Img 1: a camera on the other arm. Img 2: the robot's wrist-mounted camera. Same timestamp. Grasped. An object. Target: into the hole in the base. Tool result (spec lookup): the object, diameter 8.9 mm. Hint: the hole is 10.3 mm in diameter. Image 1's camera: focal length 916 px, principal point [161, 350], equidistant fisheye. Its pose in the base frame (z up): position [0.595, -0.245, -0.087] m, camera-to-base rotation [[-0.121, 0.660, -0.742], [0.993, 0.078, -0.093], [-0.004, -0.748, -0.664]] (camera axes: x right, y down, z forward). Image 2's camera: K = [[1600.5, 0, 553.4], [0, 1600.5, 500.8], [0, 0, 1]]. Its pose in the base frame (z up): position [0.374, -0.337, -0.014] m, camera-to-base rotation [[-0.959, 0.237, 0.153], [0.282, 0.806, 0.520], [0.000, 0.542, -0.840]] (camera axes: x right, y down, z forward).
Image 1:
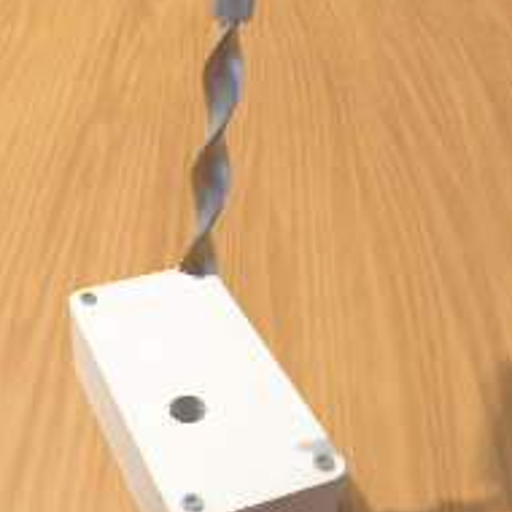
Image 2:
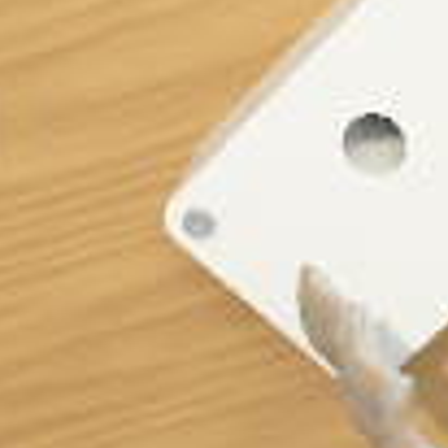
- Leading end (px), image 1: [197, 273]
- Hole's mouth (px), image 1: [187, 409]
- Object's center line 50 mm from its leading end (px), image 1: [226, 50]
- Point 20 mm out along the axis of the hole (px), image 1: [188, 351]
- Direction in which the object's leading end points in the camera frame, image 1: [-0.11, 0.92, 0.38]
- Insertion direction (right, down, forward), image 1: [0.00, 0.75, 0.66]
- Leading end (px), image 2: [319, 290]
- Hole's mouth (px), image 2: [374, 145]
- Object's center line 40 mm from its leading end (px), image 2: [398, 425]
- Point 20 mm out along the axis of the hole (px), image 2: [361, 193]
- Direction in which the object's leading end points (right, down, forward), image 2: [-0.34, -0.49, 0.80]
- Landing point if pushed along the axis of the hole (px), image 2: [355, 162]
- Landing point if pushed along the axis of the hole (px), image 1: [193, 420]
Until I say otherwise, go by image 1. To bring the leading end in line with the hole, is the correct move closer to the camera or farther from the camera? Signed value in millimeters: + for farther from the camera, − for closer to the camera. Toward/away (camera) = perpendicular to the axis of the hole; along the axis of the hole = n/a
4.0
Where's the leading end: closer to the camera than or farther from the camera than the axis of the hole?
Closer
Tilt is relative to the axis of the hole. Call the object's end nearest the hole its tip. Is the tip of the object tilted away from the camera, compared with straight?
No
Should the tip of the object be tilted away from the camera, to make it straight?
Yes
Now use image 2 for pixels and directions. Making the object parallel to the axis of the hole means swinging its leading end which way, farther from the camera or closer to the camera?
Closer
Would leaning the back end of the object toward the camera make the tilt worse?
Yes
